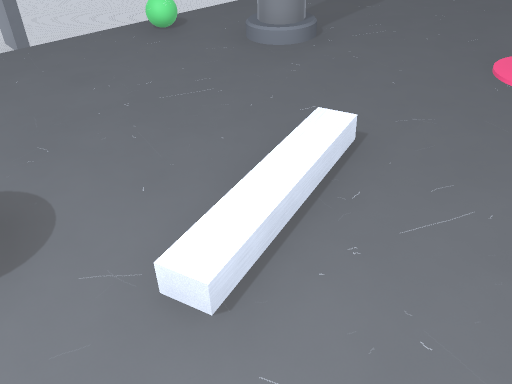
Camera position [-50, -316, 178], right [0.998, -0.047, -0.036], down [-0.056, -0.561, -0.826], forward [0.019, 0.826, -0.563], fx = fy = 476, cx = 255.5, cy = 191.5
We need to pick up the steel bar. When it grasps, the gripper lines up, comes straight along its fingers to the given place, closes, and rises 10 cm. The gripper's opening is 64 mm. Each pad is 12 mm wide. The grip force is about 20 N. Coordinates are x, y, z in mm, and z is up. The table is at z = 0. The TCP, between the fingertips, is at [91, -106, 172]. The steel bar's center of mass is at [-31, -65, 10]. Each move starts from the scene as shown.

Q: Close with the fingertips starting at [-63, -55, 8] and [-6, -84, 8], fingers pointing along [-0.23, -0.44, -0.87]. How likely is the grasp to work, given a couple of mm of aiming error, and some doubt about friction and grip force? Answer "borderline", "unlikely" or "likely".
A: likely

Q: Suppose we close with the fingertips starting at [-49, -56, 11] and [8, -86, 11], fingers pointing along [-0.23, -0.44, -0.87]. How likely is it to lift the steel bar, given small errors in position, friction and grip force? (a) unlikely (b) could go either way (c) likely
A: c

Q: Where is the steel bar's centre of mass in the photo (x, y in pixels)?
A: [277, 186]

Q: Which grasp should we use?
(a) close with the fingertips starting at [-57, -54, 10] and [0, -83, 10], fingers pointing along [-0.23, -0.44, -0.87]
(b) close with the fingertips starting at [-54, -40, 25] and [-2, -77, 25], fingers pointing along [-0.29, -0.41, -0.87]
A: (a)

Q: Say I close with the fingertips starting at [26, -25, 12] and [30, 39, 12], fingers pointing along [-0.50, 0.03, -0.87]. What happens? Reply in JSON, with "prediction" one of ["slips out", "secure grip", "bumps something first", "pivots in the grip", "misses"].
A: {"prediction": "slips out"}

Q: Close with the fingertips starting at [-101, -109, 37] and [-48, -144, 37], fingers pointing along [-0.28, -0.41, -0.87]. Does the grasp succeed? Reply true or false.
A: false
